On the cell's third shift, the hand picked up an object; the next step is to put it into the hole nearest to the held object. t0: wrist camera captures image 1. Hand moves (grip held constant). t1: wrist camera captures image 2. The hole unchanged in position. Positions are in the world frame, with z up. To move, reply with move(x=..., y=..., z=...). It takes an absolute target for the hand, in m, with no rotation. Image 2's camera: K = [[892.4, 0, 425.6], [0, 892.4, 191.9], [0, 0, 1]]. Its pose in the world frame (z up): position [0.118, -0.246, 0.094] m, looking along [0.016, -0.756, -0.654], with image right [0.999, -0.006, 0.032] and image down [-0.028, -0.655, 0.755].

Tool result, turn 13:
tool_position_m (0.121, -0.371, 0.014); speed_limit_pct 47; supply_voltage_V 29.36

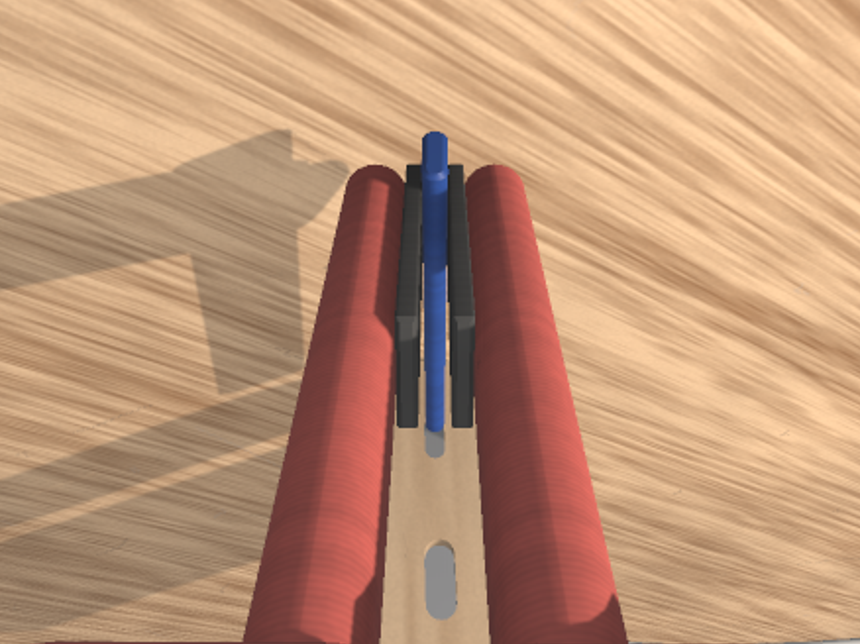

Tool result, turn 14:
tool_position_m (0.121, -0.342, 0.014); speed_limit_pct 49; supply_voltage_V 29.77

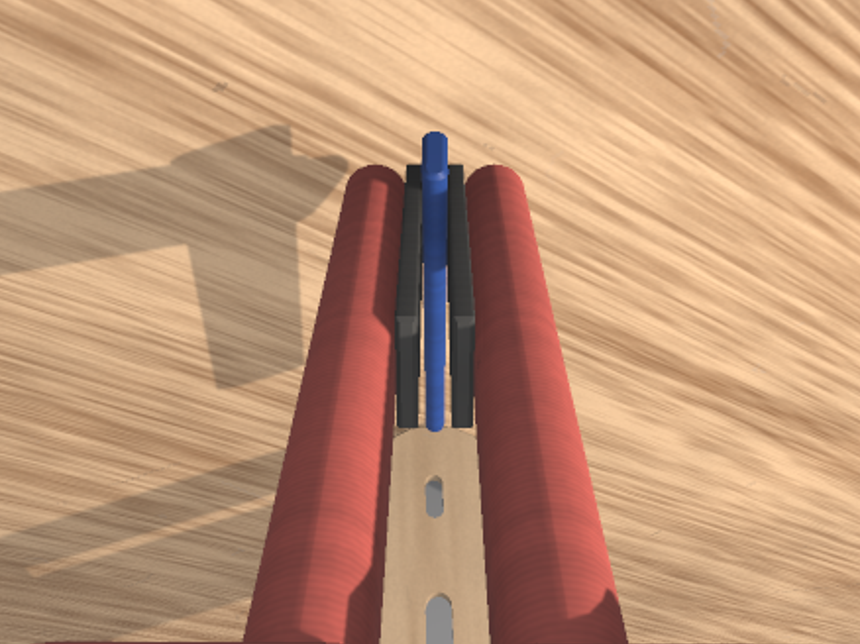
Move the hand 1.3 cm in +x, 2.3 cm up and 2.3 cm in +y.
move(x=0.134, y=-0.319, z=0.037)
